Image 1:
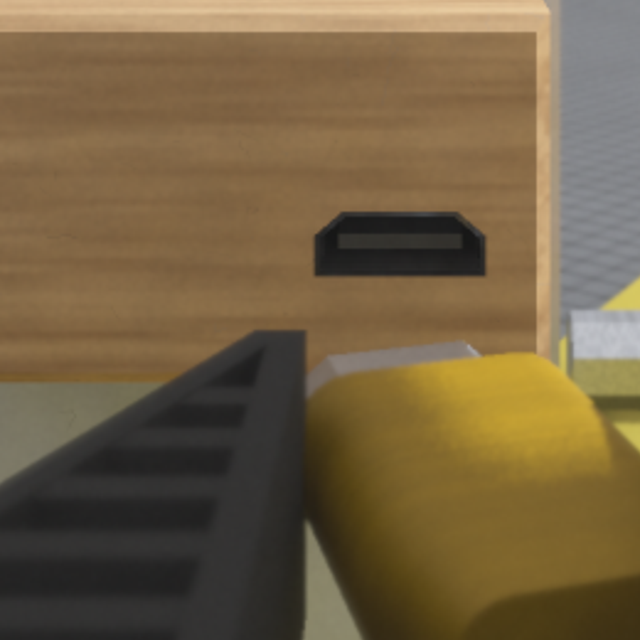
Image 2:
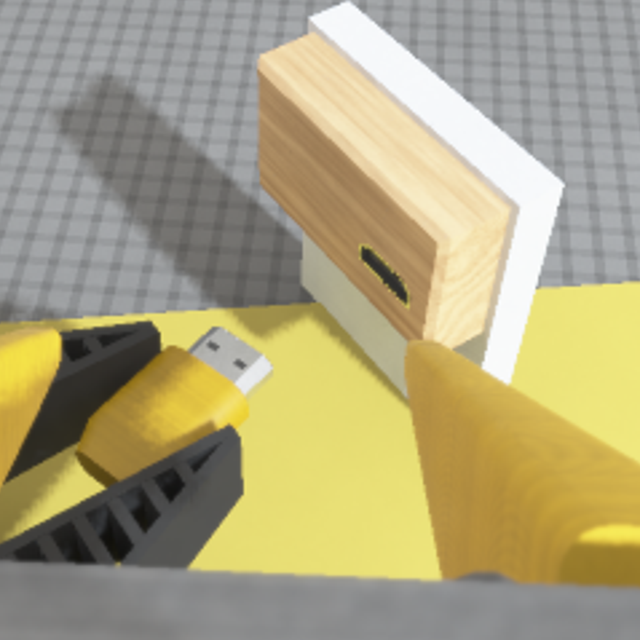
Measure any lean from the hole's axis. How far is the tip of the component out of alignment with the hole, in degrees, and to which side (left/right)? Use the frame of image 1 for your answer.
17 degrees, left
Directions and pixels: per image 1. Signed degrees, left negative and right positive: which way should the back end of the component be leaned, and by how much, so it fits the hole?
-17°
